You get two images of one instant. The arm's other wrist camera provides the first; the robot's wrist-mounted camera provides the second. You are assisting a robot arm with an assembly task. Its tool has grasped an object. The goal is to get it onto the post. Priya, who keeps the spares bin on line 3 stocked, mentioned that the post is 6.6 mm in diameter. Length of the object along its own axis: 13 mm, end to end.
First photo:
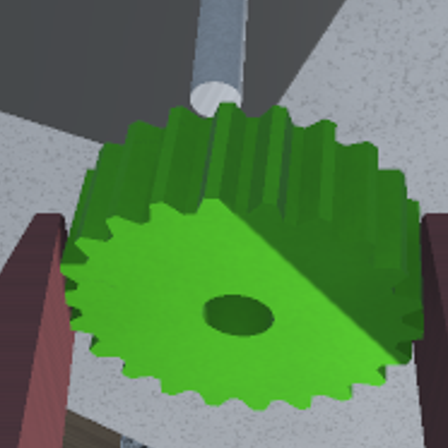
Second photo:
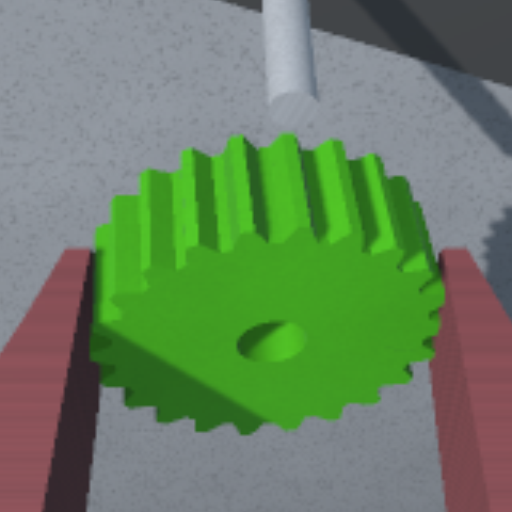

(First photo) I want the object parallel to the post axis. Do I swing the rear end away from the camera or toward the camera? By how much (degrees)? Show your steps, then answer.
If it were straight, the object would be seen about 51° from end-on
It's seen about 53° from end-on
Its rear end leans 53 - 51 = 2° away from the camera, so its leading end points toward the camera
Answer: toward, 2°
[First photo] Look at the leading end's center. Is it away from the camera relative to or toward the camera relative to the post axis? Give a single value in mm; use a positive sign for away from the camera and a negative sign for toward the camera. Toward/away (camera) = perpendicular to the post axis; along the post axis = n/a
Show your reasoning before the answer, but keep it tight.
The first photo: leading end at (249, 219), post at (215, 100)
The second photo: leading end at (260, 247), post at (293, 109)
Let g be the gap along the axis, d the offset away from the first photo's camera, and s the offset to the right in the first photo
s ≈ 5.0 mm
In the first photo it looks 13.1 mm out along the axis: 0.7 g + 0.71 d - 0.02 s = 13.1
In the second photo it looks 15.6 mm out along the axis: 0.73 g - 0.68 d - 0.08 s = 15.6
Solving: g = 20.5 mm, d = -1.6 mm
Answer: -1.6
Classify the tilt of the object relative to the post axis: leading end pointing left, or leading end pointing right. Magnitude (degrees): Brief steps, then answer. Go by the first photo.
Leading end at (249, 219)
10 mm back along its center line: (240, 295)
If it were straight, that would be at (246, 293)
The difference has a component of 6.0 px left
At about 9.43 px/mm, that's 6.0 / 9.43 = 0.6 mm
Its rear end leans asin(0.6 / 10) = 3° that way, so its leading end points right
Answer: right, 3°
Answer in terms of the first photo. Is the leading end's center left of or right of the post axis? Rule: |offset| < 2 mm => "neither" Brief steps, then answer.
Leading end at (249, 219), post at (215, 100)
Gap along the axis ≈ 20.4 mm
Pushed straight on, it lands at (255, 93)
Its miss has a component of 39.1 px right
Scale that way ≈ 7.77 px/mm
Offset = 39.1 / 7.77 = 5.0 mm
Answer: right
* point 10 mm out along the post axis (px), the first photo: (210, 158)
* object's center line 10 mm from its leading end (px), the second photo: (269, 321)
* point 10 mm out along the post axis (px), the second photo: (298, 168)
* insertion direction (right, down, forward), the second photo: [-0.04, -0.67, 0.74]
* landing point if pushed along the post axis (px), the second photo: (254, 117)
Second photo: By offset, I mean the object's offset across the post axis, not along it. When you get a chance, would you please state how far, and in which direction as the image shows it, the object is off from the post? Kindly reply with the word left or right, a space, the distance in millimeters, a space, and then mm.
left 5.2 mm
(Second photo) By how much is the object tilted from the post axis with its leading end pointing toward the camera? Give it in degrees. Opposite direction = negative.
-1
